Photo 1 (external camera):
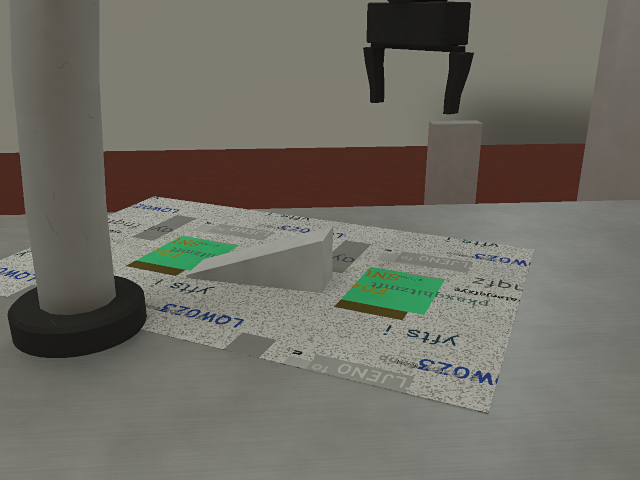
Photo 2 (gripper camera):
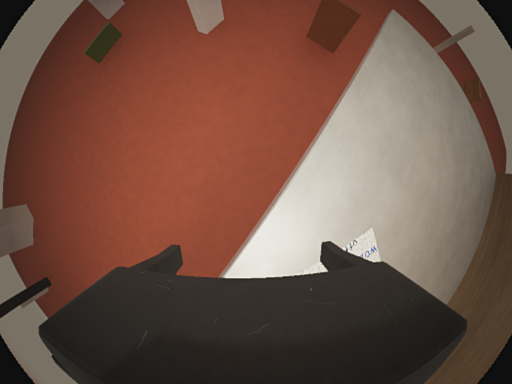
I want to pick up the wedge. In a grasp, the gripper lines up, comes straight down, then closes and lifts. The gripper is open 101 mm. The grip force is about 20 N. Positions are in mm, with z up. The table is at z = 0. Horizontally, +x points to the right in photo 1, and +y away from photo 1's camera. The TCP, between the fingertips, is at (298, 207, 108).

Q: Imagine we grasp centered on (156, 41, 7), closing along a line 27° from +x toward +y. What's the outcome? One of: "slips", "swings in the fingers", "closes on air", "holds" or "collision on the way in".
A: collision on the way in
